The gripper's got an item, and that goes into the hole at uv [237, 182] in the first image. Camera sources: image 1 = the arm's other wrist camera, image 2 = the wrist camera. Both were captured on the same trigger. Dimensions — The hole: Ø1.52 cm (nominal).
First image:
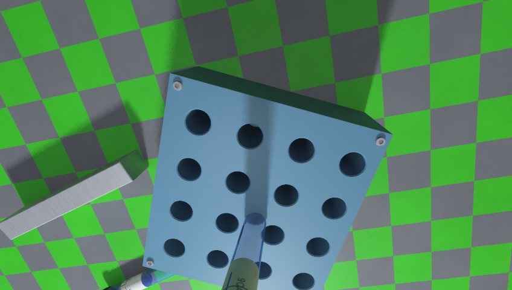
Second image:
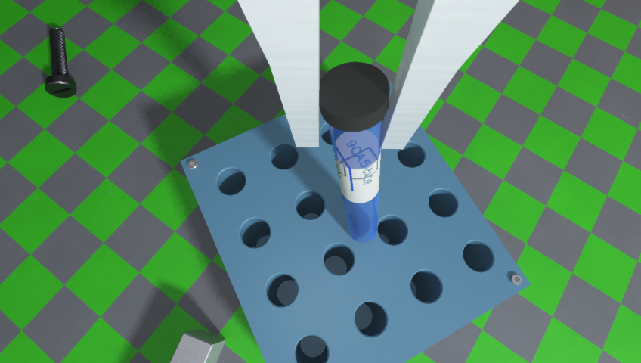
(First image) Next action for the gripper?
Swing the item's rear end 3° right and 10° farther from the camera, pivoting on its leading end. Move the item 16.2 mm left and 25.6 mm closer to the camera. Then push it straight in.
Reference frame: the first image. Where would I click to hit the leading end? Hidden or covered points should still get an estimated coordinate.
[255, 222]
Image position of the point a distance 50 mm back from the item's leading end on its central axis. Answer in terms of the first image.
[244, 268]
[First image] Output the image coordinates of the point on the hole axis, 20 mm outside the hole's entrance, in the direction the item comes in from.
[232, 199]
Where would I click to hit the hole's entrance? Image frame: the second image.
[310, 204]
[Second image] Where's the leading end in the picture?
[362, 229]
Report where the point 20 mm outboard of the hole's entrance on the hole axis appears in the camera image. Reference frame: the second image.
[308, 193]
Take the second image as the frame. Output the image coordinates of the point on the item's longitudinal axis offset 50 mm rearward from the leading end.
[359, 188]
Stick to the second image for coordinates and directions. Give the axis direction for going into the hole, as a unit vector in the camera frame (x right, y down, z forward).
[-0.02, 0.34, 0.94]
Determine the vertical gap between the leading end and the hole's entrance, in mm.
1.3 mm
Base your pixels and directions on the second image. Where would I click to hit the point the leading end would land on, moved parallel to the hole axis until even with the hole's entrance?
[362, 229]
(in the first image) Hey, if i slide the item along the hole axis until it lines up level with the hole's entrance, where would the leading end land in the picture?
[255, 221]
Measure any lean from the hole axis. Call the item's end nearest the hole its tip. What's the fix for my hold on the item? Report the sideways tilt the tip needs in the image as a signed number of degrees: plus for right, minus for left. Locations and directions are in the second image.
-8°
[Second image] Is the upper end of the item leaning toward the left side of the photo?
Yes
